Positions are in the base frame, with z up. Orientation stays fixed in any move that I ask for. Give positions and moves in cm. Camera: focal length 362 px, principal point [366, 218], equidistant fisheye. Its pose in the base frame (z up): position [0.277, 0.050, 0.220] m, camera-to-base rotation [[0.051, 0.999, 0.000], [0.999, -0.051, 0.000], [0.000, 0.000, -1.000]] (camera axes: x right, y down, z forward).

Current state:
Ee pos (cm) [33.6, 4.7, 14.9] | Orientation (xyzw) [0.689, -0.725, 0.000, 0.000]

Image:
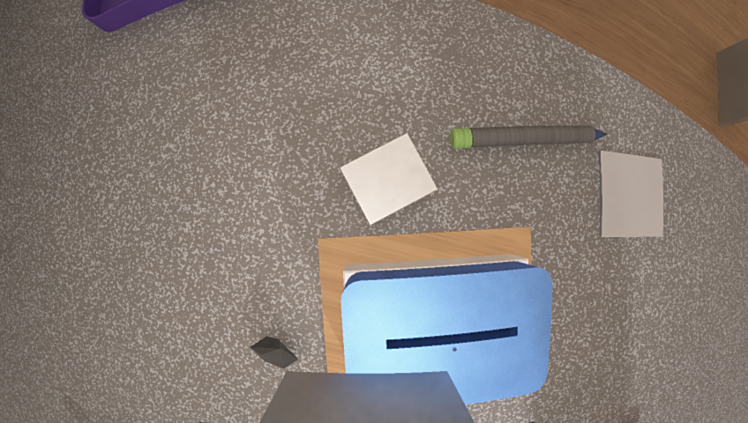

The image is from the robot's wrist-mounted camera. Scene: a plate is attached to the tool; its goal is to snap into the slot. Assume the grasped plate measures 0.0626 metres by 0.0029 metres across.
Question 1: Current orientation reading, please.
[0.689, -0.725, 0.000, 0.000]
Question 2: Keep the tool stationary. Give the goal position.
[33.6, 4.7, 14.9]
